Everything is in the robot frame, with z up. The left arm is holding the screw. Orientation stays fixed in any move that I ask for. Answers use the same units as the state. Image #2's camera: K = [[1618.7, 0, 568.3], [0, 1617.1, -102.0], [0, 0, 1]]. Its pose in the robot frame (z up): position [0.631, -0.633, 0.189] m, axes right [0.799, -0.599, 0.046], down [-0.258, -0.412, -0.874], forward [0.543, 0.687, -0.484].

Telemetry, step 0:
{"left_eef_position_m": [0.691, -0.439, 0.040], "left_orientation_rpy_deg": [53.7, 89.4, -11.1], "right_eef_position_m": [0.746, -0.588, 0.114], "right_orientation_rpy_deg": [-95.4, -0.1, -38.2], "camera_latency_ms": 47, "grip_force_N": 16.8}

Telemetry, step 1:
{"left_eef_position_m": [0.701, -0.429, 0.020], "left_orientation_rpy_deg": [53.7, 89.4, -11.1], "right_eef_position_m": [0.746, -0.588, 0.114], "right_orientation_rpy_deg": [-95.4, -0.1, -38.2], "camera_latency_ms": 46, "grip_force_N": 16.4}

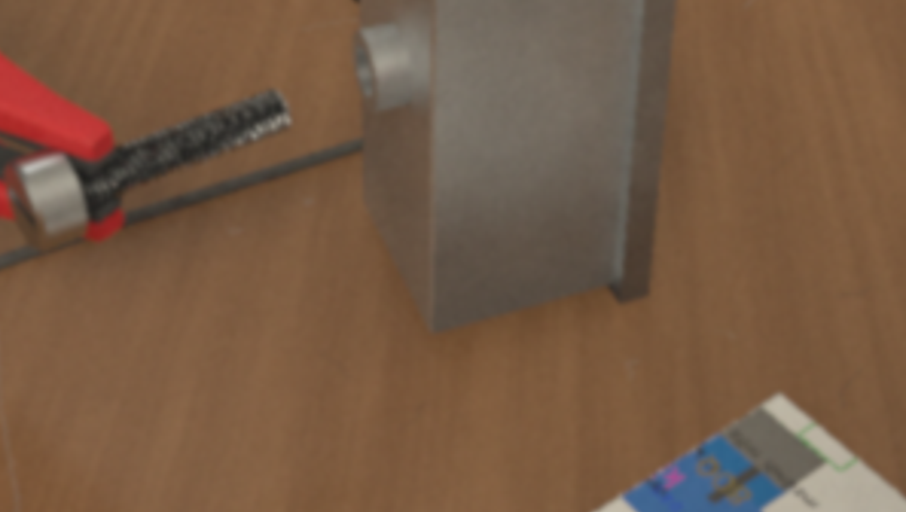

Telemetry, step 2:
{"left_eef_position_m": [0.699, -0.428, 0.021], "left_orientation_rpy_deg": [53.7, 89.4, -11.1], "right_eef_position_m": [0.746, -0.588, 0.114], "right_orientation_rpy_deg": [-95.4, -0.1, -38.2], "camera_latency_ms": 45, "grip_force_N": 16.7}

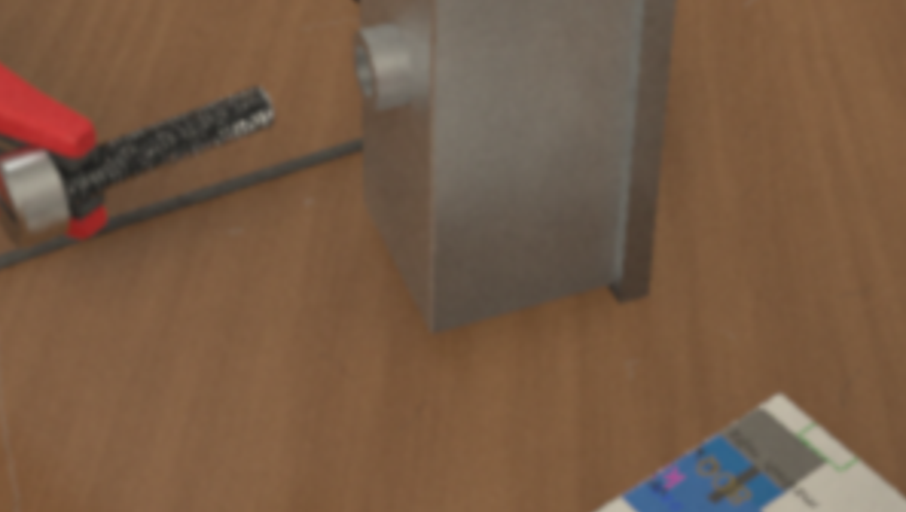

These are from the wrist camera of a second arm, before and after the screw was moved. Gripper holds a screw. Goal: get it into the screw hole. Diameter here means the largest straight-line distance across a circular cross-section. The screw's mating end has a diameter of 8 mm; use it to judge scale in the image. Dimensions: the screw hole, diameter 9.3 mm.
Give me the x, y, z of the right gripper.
[0.746, -0.588, 0.114]
